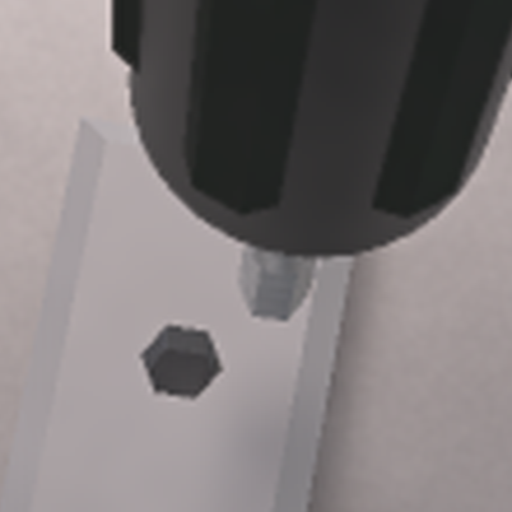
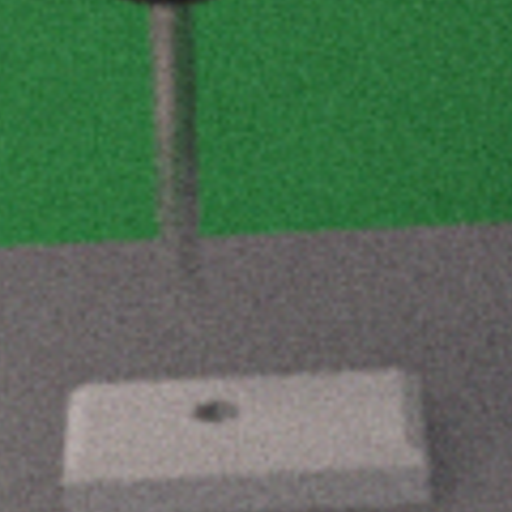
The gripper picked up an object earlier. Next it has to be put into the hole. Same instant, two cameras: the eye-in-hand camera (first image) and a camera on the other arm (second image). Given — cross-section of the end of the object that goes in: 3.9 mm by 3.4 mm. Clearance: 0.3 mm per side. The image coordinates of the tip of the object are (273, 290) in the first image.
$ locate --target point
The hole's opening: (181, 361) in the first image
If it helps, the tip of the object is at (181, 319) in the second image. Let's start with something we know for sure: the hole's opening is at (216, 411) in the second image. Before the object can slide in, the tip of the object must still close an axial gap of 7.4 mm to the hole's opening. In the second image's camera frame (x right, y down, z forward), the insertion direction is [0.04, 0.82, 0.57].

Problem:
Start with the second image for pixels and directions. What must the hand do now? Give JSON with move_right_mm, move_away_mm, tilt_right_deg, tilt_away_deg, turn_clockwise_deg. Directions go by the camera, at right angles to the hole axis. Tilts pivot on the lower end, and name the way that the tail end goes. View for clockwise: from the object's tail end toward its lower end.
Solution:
{"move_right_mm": 2.6, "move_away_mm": -4.6, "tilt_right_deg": -2, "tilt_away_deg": -1, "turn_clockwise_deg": 3}
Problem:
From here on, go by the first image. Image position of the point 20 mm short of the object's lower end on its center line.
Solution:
(294, 180)
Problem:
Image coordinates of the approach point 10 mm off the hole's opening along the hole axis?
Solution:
(184, 308)
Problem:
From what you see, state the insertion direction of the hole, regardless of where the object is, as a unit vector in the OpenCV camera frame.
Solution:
[-0.10, 0.29, 0.95]
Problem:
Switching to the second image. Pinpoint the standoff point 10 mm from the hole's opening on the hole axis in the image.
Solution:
(209, 314)
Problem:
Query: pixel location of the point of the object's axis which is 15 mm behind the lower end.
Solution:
(176, 168)
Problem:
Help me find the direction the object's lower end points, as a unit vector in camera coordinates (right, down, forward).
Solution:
[0.01, 0.83, 0.55]
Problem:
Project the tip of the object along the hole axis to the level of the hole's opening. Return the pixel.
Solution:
(186, 390)
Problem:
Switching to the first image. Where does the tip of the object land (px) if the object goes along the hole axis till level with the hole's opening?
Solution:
(268, 329)
